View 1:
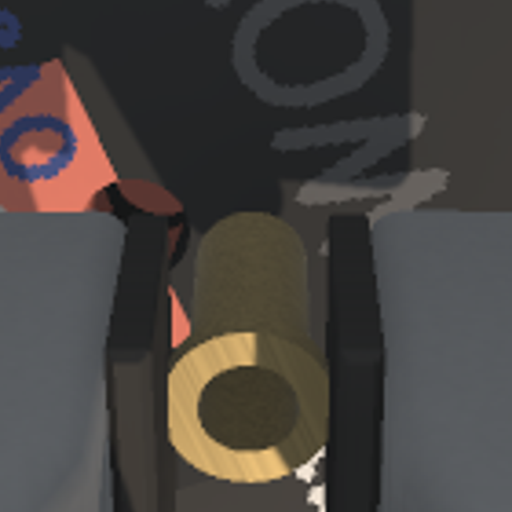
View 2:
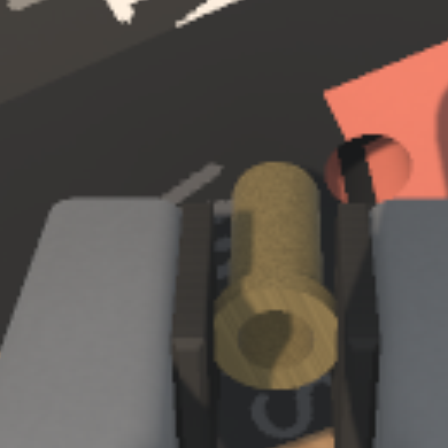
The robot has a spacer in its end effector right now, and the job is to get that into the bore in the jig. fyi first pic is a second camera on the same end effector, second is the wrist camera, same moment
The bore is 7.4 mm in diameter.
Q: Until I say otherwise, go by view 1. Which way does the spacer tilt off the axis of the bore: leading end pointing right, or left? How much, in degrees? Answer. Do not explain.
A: 6° left
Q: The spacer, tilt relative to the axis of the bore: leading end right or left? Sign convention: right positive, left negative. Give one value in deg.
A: -6
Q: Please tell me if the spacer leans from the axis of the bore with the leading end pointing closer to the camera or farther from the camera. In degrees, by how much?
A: 1° closer
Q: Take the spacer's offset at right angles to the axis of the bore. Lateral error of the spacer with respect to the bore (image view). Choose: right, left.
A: Right
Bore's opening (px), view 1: [134, 230]
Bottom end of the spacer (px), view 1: [251, 261]
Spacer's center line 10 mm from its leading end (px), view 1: [249, 337]
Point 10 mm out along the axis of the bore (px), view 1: [108, 293]
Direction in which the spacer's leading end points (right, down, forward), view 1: [0.00, -0.52, 0.85]
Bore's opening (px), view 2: [368, 170]
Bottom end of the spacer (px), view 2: [275, 198]
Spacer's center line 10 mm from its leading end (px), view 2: [275, 272]
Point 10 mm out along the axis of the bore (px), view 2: [385, 244]
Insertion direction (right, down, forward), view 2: [-0.09, -0.68, 0.73]
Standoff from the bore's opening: 3.7 mm
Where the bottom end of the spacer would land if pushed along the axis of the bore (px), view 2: [271, 172]
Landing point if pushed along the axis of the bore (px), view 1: [257, 239]
